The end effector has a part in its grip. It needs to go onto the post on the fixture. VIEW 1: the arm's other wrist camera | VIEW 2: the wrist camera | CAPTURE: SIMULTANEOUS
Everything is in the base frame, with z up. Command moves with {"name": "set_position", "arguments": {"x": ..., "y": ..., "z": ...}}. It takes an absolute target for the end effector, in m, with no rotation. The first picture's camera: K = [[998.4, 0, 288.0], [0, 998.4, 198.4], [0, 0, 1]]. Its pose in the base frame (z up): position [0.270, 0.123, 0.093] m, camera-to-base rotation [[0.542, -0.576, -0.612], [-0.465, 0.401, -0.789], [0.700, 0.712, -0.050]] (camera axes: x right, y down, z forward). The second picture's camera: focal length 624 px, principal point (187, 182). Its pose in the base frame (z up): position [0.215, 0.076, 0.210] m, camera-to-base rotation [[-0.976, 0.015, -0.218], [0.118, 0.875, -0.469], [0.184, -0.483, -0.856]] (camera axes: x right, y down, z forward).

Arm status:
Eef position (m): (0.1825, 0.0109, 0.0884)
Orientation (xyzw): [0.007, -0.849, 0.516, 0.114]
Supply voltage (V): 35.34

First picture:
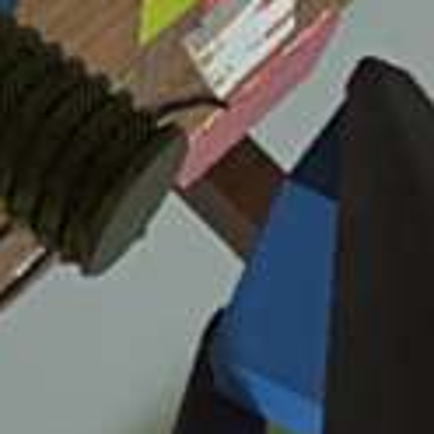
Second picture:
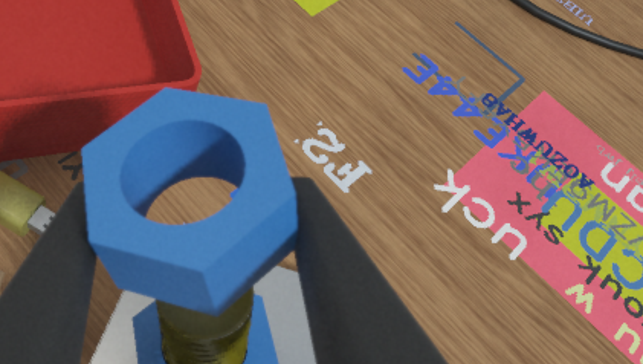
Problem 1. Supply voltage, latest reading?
35.34 V
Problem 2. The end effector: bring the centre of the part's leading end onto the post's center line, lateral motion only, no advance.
{"name": "set_position", "arguments": {"x": 0.1823, "y": 0.0191, "z": 0.0893}}
